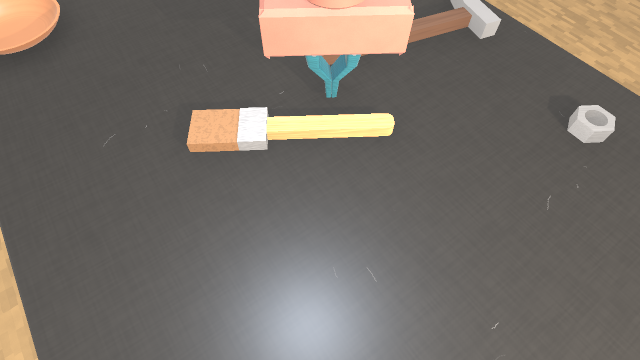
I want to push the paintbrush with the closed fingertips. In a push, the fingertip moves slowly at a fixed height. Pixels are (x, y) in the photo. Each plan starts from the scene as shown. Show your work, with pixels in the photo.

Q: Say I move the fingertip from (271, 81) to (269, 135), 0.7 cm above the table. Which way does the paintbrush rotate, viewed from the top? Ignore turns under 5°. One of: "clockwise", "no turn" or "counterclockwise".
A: Center of mass: (274, 128)
Looking along the push, its line passes 0.4 cm right of the center of mass.
The fingertip meets that side 35° from head-on, so it slides along it, and the force ends up right of the center of mass.
That turns it counterclockwise.
Answer: counterclockwise

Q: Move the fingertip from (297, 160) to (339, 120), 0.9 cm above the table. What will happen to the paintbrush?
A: Center of mass: (274, 128)
Looking along the push, its line passes 4.3 cm right of the center of mass.
Pushing on the right turns it counterclockwise.
Answer: It slides, and turns counterclockwise by about 15° (seen from above).

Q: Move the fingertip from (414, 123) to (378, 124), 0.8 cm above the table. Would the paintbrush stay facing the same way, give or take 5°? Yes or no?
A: Center of mass: (274, 128)
Looking along the push, its line passes 0.1 cm left of the center of mass.
That leaves almost no lever to turn it.
Answer: Yes
